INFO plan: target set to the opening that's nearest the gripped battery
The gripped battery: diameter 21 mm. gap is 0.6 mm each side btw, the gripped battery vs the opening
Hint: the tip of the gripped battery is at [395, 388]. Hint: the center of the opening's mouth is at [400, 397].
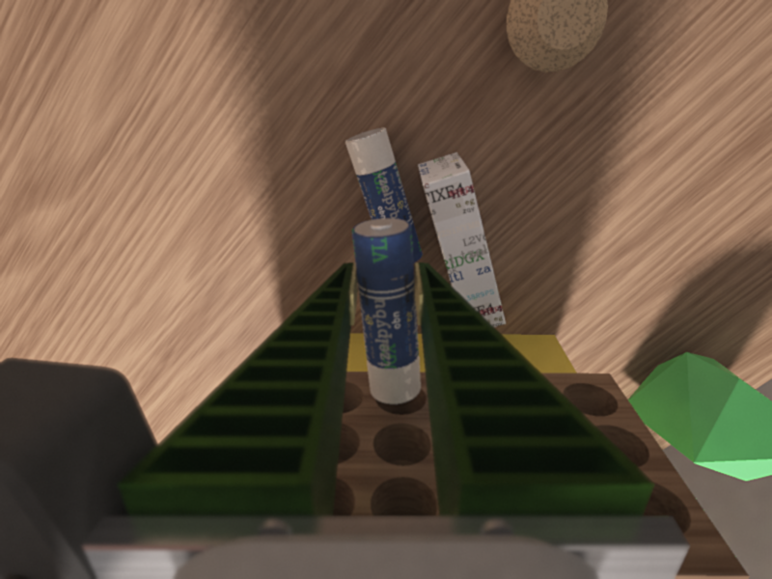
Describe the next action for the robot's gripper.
Swing the gripped battery's tail end 5° right, pivoting on its leading end. Shift the gripped battery 2.3 mm right and 4.7 mm away from the camera. Then push it straight in.
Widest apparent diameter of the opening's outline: 51 px
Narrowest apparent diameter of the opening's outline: 33 px
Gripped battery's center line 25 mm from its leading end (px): [390, 336]
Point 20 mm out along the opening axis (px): [401, 358]
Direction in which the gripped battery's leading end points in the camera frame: [0.08, 0.90, 0.43]
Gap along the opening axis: 8.6 mm
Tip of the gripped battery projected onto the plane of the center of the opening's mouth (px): [395, 404]
